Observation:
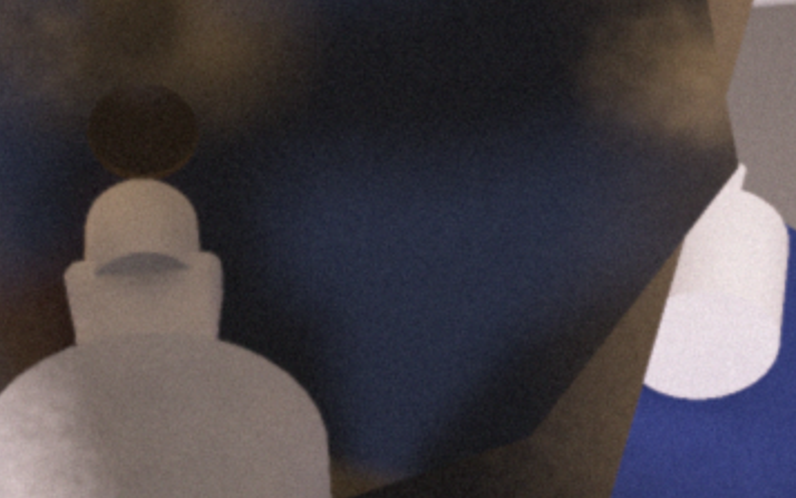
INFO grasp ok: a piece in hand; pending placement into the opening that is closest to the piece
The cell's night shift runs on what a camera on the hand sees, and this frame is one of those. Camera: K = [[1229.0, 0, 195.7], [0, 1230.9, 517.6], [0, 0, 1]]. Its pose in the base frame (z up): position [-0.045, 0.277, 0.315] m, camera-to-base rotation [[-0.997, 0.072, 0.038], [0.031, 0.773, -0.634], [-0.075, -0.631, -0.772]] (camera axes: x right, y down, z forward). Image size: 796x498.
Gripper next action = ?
Move the piece 3.5 mm away from the camera. Then slide it straight in.

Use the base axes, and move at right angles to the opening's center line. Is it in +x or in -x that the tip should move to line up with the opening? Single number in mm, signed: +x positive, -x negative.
0.1

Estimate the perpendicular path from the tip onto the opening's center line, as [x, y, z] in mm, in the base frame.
[0.1, 0.0, -3.5]

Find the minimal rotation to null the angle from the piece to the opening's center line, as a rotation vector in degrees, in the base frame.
[-2, 0, -2]
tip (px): (141, 224)
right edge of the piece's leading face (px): (194, 224)
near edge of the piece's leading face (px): (141, 179)
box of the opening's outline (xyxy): [87, 83, 198, 180]
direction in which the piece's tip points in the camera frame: [-0.06, -0.75, 0.66]
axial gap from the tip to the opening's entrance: 27.7 mm
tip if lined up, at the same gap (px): (143, 244)
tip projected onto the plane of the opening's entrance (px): (141, 113)
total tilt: 2.1°
